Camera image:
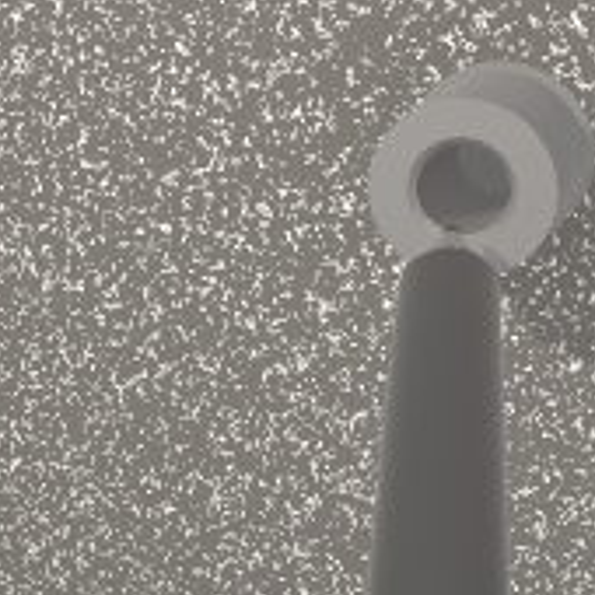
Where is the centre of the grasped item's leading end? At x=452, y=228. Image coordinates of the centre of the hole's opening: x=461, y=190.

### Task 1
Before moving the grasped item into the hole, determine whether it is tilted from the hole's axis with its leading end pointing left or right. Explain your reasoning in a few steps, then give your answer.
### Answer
Leading end at x=452, y=228
50 mm back along its center line: x=445, y=382
If it were straight, that would be at x=371, y=319
The difference has a component of 67.7 px right
At about 7.67 px/mm, that's 67.7 / 7.67 = 8.8 mm
Its rear end leans asin(8.8 / 50) = 10° that way, so its leading end points left
Answer: left

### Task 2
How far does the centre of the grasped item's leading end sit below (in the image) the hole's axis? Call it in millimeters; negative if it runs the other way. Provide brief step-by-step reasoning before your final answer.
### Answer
Leading end at x=452, y=228, hole at x=461, y=190
Gap along the axis ≈ 8.1 mm
Pushed straight in, it lands at x=462, y=217
Its miss has a component of 26.8 px down in the image
Scale that way ≈ 5.84 px/mm
Offset = 26.8 / 5.84 = 4.6 mm
Answer: +4.6

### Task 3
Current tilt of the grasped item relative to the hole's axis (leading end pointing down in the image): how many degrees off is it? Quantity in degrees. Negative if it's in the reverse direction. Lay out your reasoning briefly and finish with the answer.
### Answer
Leading end at x=452, y=228
50 mm back along its center line: x=445, y=382
If it were straight, that would be at x=371, y=319
The difference has a component of 66.2 px down in the image
At about 7.35 px/mm, that's 66.2 / 7.35 = 9.0 mm
Its rear end leans asin(9.0 / 50) = 10° that way, so its leading end points up in the image
Answer: -10
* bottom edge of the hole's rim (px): x=462, y=236
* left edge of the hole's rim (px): x=414, y=191
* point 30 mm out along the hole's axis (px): x=420, y=232
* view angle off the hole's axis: 16 degrees
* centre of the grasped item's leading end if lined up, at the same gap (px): x=451, y=201
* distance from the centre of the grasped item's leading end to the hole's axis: 4.6 mm
